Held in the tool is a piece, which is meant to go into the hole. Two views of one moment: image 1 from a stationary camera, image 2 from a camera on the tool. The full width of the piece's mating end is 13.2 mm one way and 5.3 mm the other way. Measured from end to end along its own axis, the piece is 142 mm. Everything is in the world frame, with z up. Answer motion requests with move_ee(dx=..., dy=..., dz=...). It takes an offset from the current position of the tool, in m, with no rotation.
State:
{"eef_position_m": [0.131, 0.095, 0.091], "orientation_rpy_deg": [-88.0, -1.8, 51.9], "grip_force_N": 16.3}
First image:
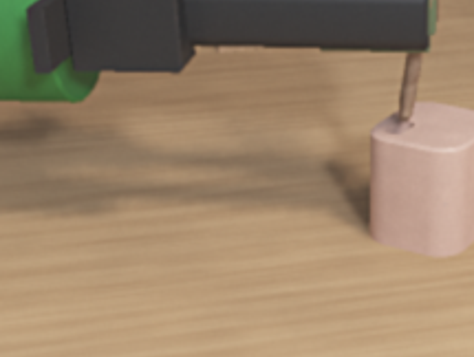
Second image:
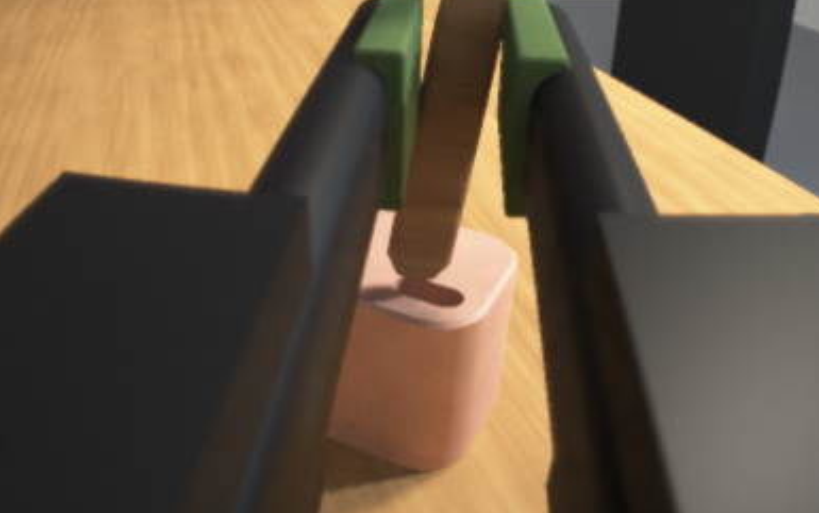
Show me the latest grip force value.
16.3 N
